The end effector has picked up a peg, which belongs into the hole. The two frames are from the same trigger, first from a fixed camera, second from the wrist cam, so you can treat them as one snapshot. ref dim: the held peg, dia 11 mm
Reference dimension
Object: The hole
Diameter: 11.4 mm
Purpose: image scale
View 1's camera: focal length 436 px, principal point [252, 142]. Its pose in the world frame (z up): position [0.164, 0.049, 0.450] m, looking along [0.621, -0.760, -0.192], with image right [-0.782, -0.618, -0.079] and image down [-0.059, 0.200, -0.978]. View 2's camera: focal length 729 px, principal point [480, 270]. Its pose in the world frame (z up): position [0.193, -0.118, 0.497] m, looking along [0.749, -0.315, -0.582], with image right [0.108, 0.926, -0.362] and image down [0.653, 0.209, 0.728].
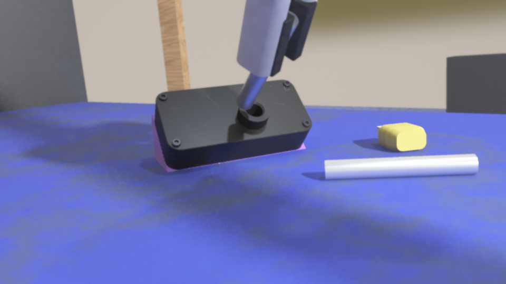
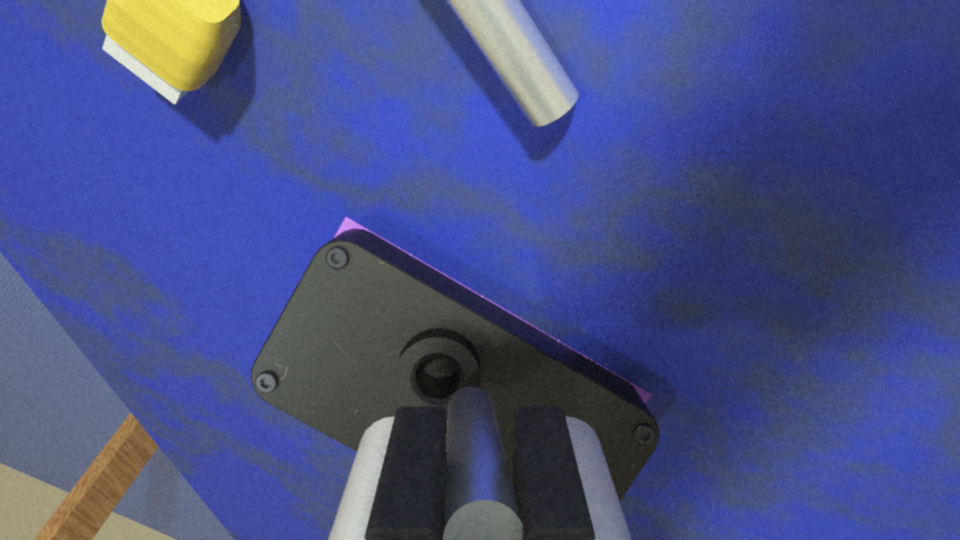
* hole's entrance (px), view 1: [254, 109]
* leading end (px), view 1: [244, 102]
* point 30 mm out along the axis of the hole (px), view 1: [265, 78]
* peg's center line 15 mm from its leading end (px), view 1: [251, 89]
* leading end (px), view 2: [470, 409]
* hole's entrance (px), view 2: [437, 379]
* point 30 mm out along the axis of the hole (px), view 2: [429, 425]
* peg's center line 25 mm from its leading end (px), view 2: [473, 436]
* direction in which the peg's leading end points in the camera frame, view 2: [-0.04, -0.03, 1.00]
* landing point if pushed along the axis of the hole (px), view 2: [470, 396]
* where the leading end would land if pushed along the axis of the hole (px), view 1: [241, 111]
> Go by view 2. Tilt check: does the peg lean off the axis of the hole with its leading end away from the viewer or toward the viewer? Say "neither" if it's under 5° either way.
away
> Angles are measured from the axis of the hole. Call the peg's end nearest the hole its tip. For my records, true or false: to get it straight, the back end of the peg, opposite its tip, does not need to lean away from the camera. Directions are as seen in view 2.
False
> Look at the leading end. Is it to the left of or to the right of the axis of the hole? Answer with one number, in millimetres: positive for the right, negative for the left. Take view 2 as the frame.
8.7
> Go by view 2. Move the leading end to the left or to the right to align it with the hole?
left
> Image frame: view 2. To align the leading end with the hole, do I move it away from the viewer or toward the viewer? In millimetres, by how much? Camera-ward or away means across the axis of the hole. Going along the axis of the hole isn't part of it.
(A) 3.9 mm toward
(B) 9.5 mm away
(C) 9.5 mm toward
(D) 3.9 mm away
A
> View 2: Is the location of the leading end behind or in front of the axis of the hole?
behind
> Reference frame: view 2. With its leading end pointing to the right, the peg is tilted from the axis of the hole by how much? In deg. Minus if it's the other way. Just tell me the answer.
-1
